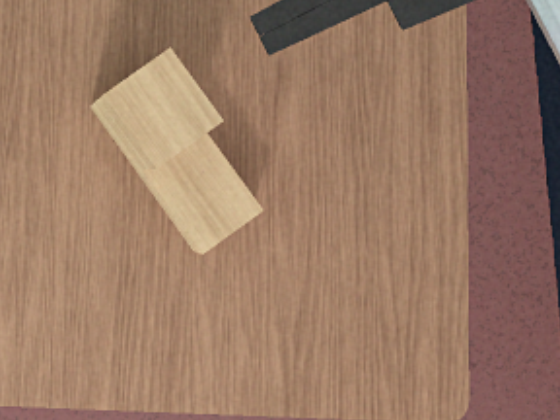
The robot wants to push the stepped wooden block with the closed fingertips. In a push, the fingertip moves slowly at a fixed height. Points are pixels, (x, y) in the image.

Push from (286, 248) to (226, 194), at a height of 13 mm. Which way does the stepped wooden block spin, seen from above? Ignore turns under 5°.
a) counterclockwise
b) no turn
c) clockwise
b
